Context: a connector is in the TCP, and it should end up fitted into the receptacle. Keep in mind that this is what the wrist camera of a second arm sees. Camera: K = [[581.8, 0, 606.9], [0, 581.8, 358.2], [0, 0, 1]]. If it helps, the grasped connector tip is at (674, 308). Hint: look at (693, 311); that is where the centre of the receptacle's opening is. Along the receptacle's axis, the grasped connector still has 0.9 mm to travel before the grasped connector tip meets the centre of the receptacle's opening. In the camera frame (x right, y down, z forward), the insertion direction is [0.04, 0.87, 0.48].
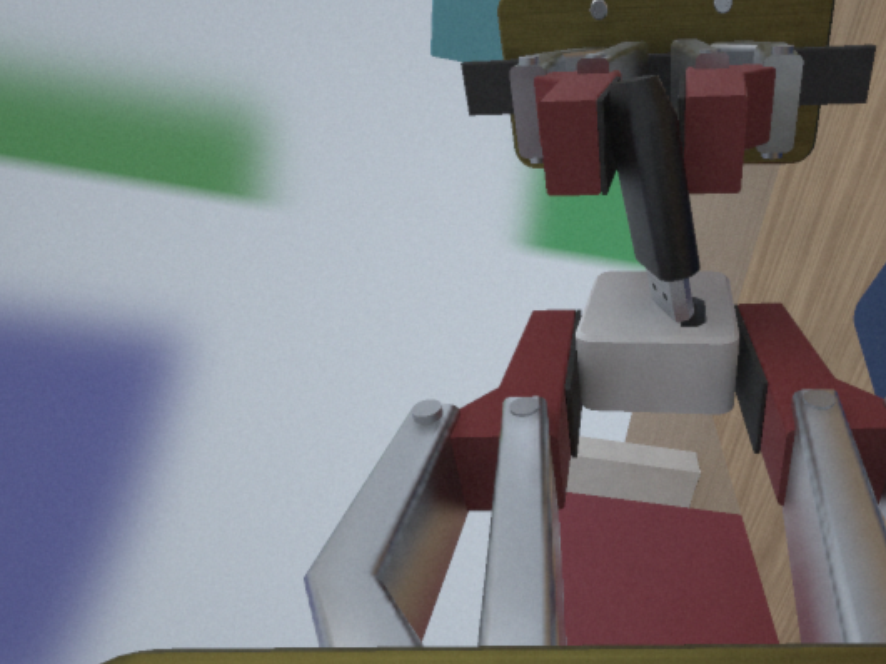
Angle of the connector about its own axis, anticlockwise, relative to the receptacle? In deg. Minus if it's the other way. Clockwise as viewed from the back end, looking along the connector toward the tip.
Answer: +21
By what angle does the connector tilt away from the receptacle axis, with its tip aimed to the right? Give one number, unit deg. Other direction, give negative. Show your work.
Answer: Tip at (674, 308)
30 mm back along its center line: (645, 149)
If it were straight, that would be at (677, 146)
The difference has a component of 31.6 px to the left
At about 5.9 px/mm, that's 31.6 / 5.9 = 5.4 mm
Its back end leans asin(5.4 / 30) = 10° that way, so its tip points to the right
Answer: +10
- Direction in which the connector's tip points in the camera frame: [0.22, 0.87, 0.45]
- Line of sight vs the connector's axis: 67°
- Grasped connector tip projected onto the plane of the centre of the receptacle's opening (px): (674, 312)
